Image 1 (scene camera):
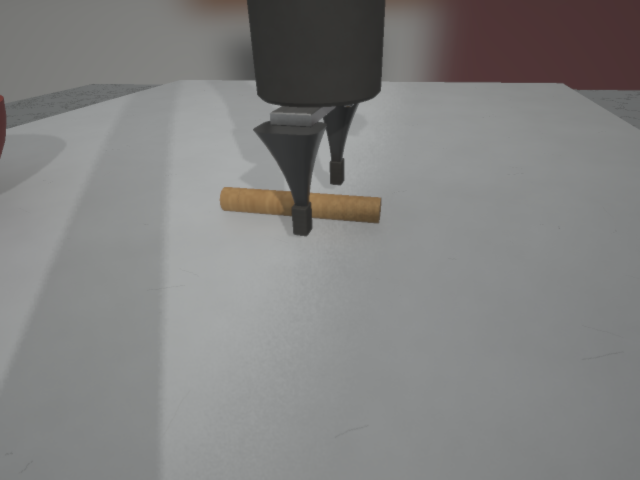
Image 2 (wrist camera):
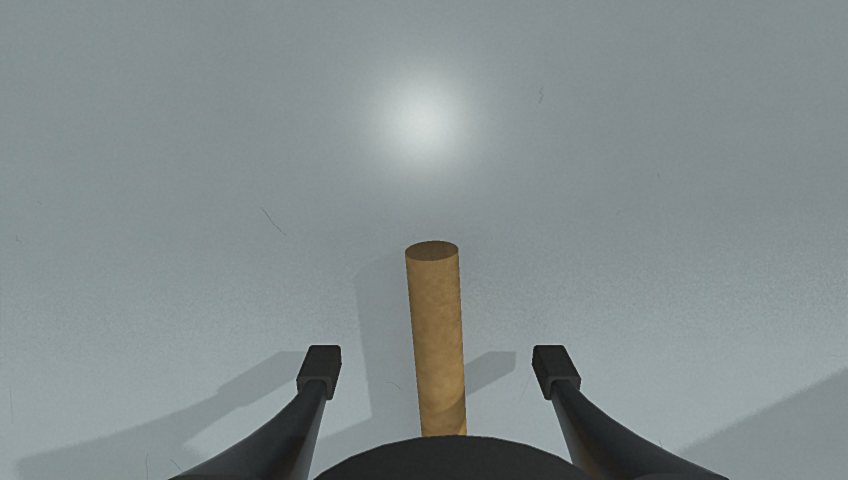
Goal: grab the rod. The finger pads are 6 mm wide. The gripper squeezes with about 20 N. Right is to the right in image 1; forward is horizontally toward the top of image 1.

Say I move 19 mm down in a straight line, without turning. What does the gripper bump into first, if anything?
The table
